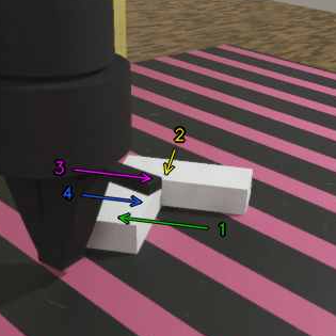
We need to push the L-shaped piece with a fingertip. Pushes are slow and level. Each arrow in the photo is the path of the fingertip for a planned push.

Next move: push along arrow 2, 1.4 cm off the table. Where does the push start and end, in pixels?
From (174, 149) to (166, 173)

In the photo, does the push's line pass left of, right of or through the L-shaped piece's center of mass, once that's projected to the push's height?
Through it

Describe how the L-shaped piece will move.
It slides along with almost no turn.
